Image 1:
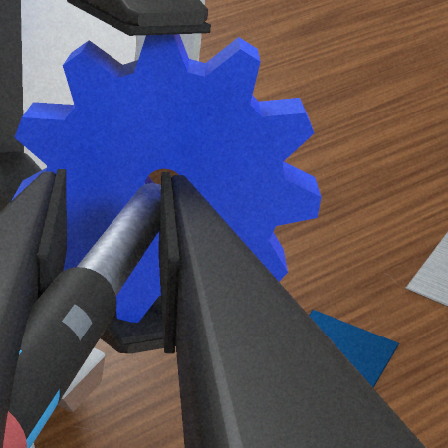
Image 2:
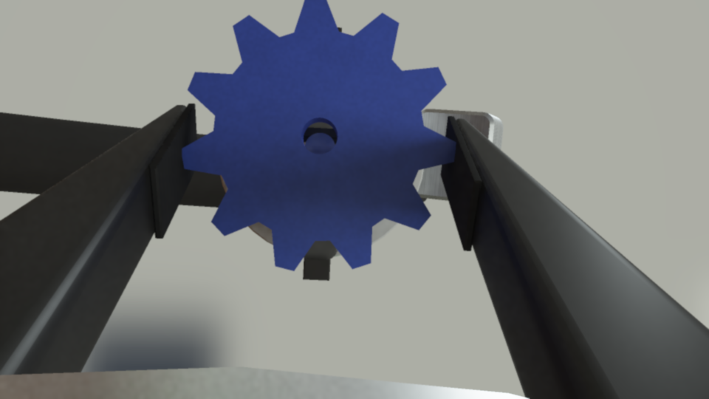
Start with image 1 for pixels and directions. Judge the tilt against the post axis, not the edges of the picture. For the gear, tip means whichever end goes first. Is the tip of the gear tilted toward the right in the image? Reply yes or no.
yes
